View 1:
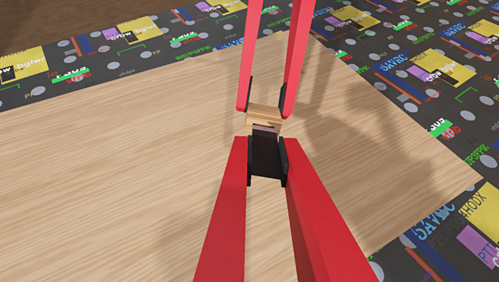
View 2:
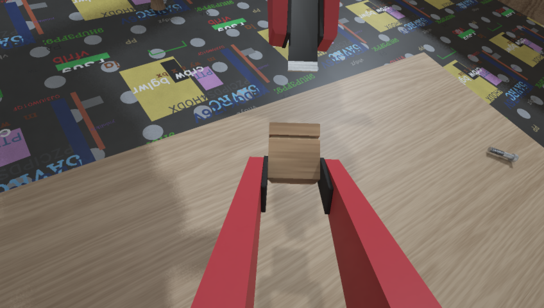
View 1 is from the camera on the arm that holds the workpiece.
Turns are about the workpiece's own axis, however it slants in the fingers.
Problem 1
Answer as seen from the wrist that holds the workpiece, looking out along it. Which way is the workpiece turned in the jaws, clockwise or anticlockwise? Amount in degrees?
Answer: Clockwise, 8.4°
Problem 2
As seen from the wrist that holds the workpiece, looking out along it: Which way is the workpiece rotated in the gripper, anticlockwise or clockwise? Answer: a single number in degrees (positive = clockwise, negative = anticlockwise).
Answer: 8.4
